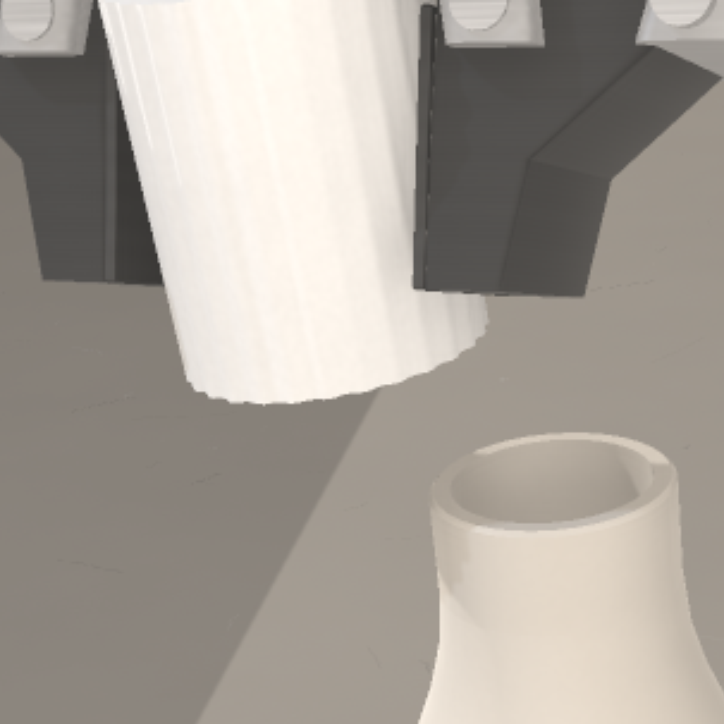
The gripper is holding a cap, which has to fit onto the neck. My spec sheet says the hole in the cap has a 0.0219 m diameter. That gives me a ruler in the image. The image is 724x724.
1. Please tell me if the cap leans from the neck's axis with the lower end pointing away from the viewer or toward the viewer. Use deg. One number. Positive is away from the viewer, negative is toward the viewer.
-1

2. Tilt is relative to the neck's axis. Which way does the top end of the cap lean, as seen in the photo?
Left

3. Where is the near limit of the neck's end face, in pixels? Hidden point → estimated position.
(562, 529)

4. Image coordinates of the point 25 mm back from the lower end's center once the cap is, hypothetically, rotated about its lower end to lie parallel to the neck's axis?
(296, 41)

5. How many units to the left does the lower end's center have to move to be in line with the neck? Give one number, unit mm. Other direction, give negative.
-17

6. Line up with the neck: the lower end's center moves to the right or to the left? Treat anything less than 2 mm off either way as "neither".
right

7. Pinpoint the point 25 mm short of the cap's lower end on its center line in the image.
(276, 42)

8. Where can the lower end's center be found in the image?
(336, 346)

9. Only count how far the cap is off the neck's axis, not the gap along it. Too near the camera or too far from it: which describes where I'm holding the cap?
Too far from it.

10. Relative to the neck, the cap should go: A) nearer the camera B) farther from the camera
A

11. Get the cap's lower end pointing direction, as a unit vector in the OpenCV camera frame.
[0.17, 0.87, 0.46]

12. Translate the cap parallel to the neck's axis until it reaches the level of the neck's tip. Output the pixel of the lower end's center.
(354, 474)

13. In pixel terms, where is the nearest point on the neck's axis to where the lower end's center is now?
(540, 347)

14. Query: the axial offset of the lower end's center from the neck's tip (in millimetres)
12 mm
